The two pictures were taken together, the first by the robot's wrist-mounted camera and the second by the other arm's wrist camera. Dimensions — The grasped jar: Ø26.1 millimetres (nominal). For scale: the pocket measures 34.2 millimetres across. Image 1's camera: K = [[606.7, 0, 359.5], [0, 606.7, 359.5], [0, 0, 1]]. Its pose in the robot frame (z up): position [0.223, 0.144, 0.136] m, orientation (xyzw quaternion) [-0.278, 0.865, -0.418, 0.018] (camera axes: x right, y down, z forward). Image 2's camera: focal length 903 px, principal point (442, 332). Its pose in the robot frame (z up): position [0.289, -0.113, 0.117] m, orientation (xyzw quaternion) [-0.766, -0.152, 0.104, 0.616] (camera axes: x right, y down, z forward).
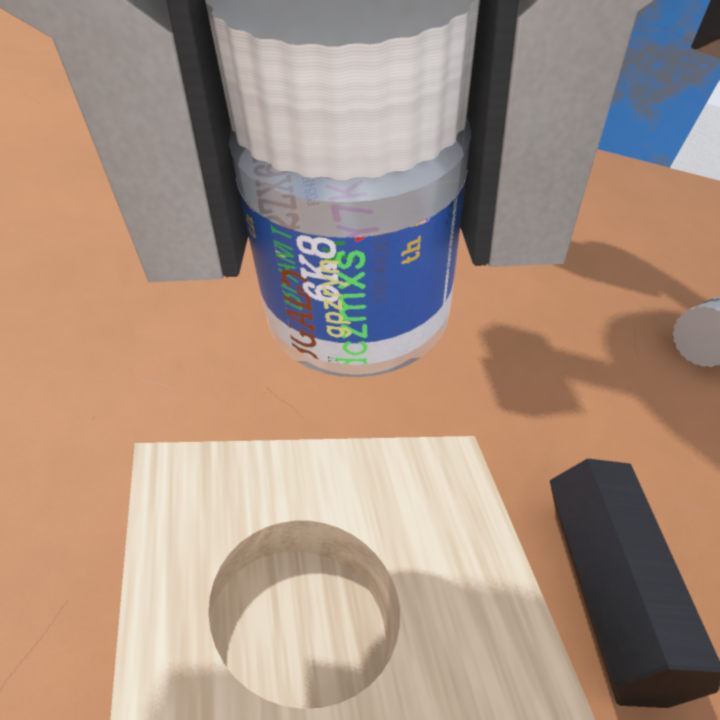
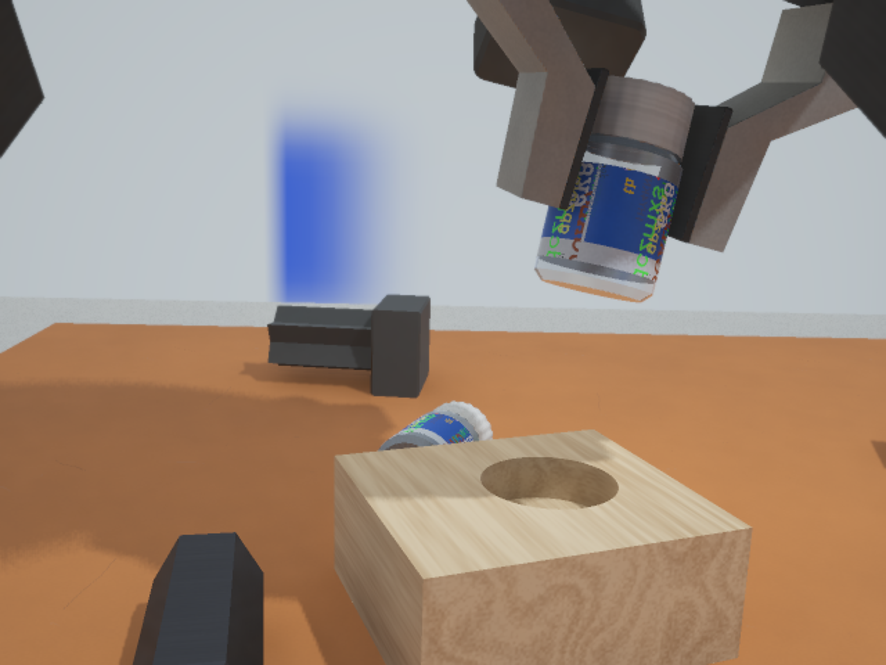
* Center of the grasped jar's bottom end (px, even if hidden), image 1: (358, 314)
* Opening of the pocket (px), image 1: (307, 603)
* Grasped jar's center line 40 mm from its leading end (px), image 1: (344, 22)
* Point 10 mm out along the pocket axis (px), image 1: (315, 575)
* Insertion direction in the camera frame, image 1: [-0.20, 0.73, 0.65]
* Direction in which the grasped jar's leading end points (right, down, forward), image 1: [0.03, 0.63, 0.77]
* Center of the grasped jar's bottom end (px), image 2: (590, 291)
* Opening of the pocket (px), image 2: (549, 481)
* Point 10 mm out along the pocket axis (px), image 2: (551, 442)
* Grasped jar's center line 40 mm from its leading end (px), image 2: (633, 109)
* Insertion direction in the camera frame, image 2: [-0.03, 0.98, 0.22]
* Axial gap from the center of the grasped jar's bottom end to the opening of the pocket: 51.2 mm
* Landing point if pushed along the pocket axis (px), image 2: (576, 511)
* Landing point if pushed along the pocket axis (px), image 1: (307, 514)
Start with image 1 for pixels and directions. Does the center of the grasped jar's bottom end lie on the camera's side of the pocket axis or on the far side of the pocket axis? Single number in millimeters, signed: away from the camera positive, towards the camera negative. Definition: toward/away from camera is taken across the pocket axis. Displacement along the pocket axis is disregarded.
18.0
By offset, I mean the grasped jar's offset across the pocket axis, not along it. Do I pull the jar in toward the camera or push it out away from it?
Pull it in toward the camera, 18.0 mm.
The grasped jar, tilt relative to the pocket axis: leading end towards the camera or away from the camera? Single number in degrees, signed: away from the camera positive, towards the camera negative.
11
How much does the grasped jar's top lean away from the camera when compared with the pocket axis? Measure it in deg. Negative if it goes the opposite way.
-11
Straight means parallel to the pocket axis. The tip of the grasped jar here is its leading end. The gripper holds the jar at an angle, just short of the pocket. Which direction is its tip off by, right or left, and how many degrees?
Right, 11 degrees
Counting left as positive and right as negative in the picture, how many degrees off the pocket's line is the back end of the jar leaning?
11°
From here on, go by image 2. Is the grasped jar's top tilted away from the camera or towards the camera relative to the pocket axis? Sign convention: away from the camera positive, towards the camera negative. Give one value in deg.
13
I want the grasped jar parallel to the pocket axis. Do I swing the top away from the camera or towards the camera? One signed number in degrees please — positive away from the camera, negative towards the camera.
-13
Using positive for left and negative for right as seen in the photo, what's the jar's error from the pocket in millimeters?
-6.9 mm
